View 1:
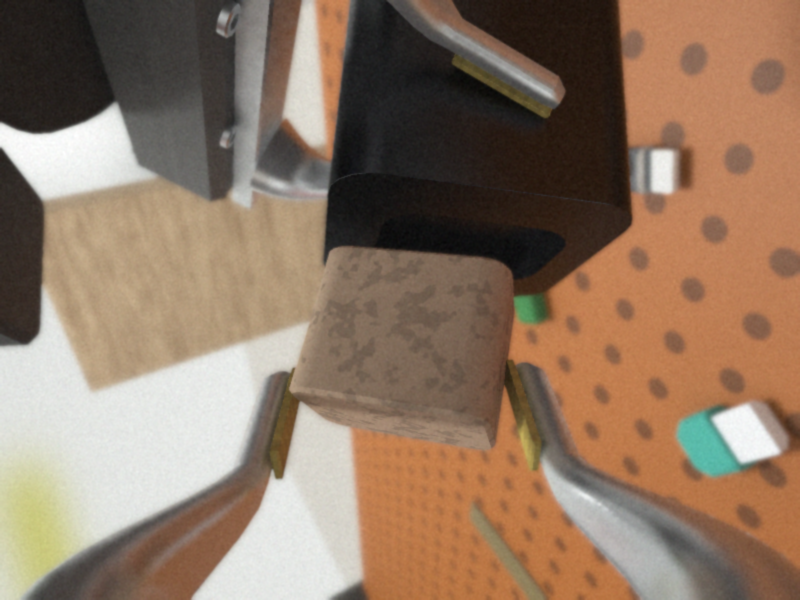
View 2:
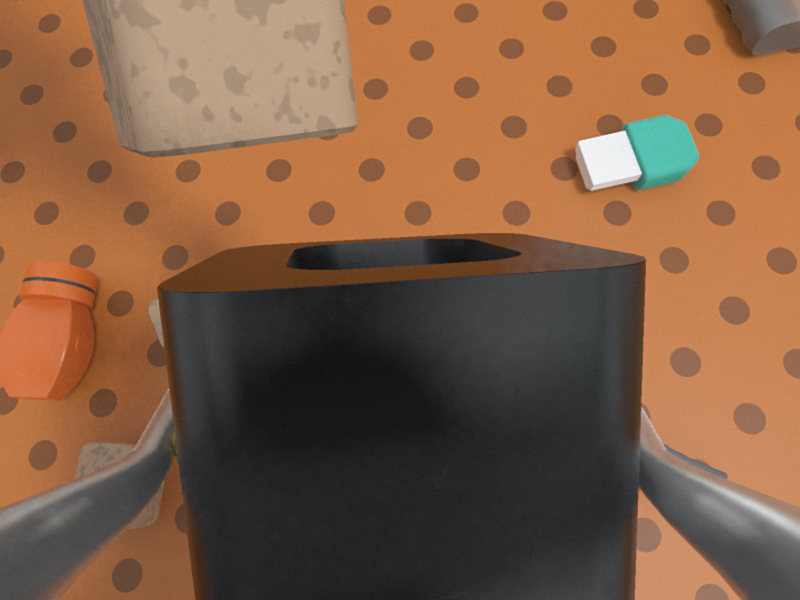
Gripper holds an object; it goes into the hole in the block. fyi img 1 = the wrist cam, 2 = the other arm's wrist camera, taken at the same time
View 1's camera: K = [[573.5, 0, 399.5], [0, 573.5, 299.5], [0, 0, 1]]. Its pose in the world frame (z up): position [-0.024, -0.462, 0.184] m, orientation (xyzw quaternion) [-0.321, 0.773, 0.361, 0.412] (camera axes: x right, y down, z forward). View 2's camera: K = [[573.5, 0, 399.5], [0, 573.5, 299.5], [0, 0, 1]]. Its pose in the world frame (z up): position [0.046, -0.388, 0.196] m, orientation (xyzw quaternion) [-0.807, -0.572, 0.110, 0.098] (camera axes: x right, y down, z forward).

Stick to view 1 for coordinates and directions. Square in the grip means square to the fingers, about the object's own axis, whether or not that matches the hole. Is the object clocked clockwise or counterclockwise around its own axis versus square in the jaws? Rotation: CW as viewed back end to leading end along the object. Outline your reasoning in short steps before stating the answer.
Across its leading end, its midline runs from (346, 275) to (510, 291)
Square in the fingers, that would run from (343, 267) to (509, 298)
So it's rolled about 11° counterclockwise
So: Counterclockwise
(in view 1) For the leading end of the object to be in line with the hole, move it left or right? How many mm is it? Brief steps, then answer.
Leading end at (425, 282), hole at (464, 251)
Gap along the axis ≈ 12.9 mm
Pushed straight in, it lands at (429, 201)
Its miss has a component of 36.7 px left
Scale that way ≈ 6.06 px/mm
Offset = 36.7 / 6.06 = 6.1 mm
So: Right, 6.1 mm
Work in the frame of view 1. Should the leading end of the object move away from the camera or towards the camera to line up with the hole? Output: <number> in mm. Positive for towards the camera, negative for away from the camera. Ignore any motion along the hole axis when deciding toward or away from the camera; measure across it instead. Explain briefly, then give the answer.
View 1: leading end at (425, 282), hole at (464, 251)
View 2: leading end at (231, 140), hole at (395, 250)
Let g be the gap along the axis, d the offset away from view 1's camera, and s the offset to the right in view 1
s ≈ -6.1 mm
In view 1 it looks 4.6 mm out along the axis: 0.92 g + 0.38 d + 0.01 s = 4.6
In view 2 it looks -15.9 mm across the axis (right is positive): 0.94 d - 0.33 s = -15.9
Solving: g = 12.9 mm, d = -19.1 mm
So: -19.1
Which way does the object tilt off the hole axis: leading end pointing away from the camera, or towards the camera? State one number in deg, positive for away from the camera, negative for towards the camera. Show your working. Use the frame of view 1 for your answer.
If it were straight, the object would be seen about 71° from end-on
It's seen about 65° from end-on
Its back end leans 71 - 65 = 6° towards the camera, so its leading end points away from the camera
So: 6
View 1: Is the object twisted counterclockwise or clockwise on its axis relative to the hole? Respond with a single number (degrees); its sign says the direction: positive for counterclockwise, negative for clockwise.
22
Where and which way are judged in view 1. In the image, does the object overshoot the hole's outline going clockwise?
No.
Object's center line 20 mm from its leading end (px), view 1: (395, 419)
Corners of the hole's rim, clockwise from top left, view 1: (386, 208), (580, 234), (524, 284), (369, 266)
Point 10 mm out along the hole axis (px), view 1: (462, 304)
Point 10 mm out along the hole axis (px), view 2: (391, 168)
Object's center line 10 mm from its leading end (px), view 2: (210, 31)
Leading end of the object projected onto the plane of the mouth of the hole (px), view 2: (243, 268)
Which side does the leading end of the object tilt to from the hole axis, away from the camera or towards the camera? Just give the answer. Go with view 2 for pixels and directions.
Away
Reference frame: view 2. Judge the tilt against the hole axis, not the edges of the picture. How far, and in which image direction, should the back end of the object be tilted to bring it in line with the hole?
4° to the right
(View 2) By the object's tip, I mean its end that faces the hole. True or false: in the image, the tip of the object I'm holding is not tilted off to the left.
True
